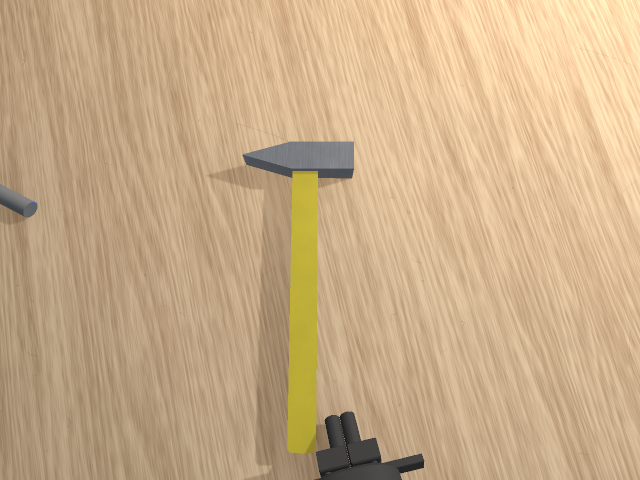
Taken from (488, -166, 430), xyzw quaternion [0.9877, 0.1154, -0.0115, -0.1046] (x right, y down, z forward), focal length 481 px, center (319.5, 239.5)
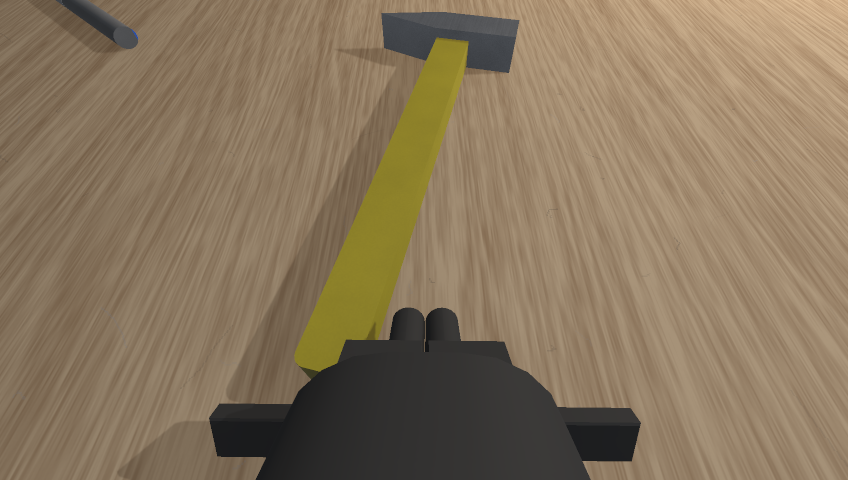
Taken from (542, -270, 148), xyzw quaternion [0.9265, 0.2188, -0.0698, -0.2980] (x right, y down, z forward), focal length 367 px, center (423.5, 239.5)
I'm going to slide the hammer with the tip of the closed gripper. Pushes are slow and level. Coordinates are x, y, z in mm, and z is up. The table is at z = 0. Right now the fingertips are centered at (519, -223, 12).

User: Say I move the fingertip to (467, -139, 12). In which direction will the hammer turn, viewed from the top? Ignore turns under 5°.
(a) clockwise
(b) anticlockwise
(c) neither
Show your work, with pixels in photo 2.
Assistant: The push goes from (425, 333) to (408, 159).
In photo 2, it goes mostly up.
The center of mass is at (454, 53).
The push's line passes left of the center of mass.
Pushing up, left of the center of mass, turns it clockwise.
Answer: a

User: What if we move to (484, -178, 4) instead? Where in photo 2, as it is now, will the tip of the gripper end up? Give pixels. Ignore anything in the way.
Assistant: (402, 232)
